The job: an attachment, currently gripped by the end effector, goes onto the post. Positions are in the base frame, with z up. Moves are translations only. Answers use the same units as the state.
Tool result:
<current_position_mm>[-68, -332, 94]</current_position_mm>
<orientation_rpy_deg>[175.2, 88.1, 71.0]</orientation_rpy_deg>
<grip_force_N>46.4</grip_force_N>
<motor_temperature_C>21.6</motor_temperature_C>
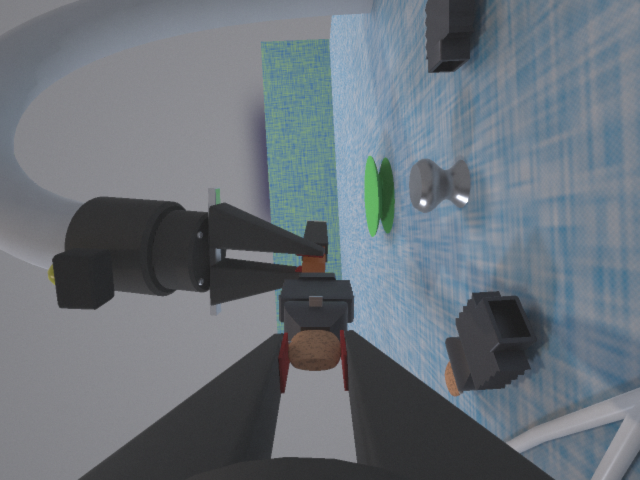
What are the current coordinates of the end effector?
[-68, -332, 94]
